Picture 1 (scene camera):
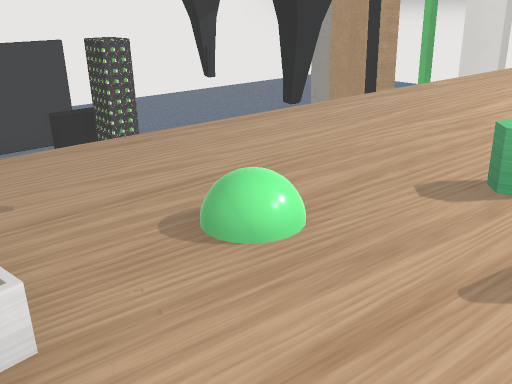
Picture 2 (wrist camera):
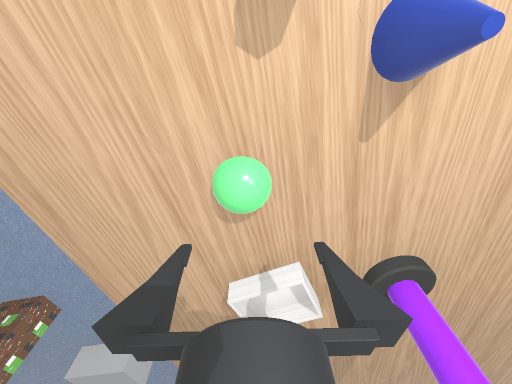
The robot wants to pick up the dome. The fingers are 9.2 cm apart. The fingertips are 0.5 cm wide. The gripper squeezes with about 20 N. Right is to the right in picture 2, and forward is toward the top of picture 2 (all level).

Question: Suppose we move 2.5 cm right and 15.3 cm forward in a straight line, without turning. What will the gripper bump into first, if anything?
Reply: Nothing
